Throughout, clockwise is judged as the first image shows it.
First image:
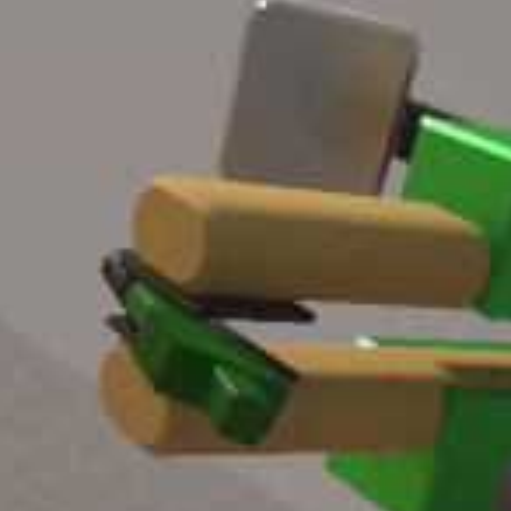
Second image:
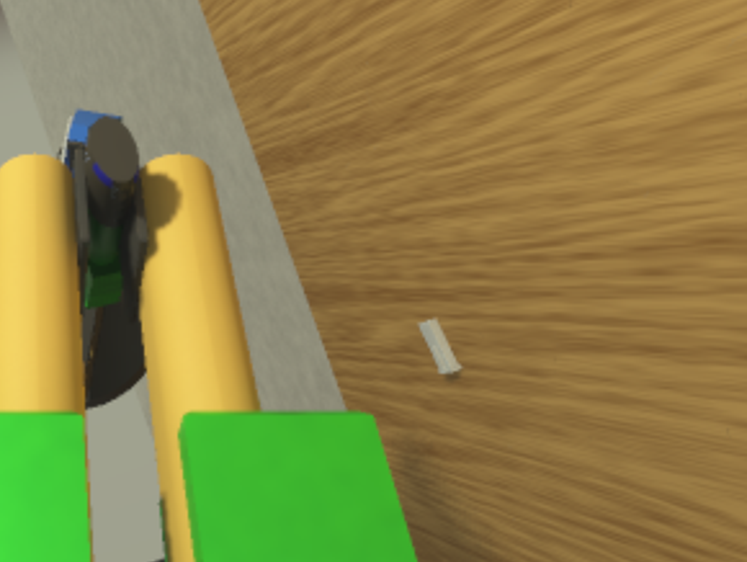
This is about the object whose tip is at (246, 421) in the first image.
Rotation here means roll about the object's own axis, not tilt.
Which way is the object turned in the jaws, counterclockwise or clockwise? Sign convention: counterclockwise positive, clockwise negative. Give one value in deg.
-14
